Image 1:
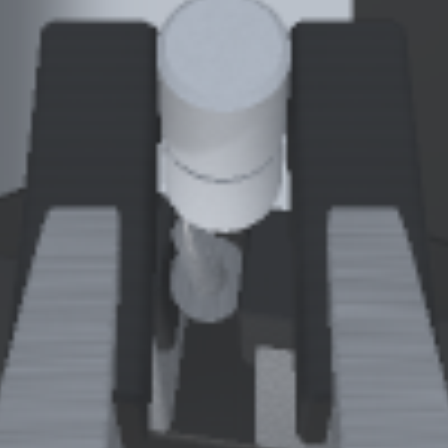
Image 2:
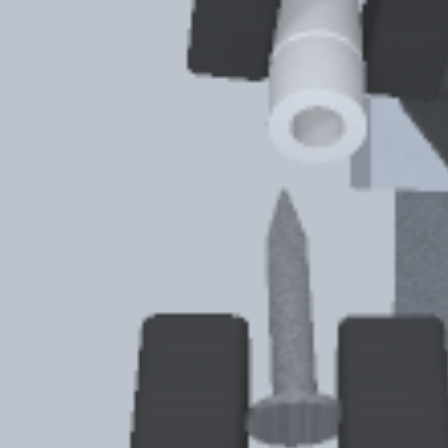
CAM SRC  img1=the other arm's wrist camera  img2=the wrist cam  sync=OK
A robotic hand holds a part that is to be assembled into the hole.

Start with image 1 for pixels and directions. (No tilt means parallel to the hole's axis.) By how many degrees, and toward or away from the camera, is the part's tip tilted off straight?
9 degrees, toward the camera.
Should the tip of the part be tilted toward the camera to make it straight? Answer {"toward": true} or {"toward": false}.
{"toward": false}
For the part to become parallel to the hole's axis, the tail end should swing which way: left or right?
left
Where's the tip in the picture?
(186, 217)
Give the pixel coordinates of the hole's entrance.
(223, 174)
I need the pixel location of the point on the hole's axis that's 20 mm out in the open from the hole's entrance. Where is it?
(222, 258)
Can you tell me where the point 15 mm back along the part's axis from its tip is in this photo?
(200, 253)
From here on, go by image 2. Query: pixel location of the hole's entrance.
(317, 127)
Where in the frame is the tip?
(283, 190)
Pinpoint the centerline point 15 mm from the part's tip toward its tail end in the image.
(290, 310)
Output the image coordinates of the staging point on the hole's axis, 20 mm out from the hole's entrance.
(318, 255)
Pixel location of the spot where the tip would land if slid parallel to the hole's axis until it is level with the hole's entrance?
(285, 126)
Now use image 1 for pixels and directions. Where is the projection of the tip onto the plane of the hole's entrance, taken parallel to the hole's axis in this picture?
(184, 170)
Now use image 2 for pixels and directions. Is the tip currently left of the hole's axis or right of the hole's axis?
left
